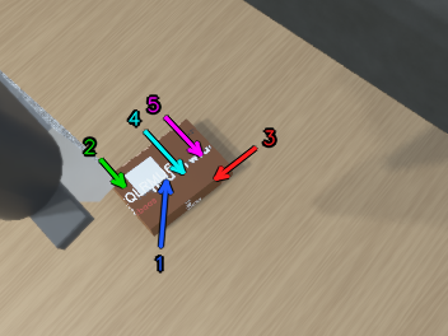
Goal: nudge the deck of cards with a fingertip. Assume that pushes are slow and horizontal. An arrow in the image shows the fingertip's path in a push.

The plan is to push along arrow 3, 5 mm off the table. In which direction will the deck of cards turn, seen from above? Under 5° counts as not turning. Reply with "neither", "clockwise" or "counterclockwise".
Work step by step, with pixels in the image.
The push goes from (254, 148) to (216, 178).
In the image, it goes mostly left.
The center of mass is at (170, 176).
The push's line passes below the center of mass.
Pushing left, below the center of mass, turns it clockwise.
Answer: clockwise
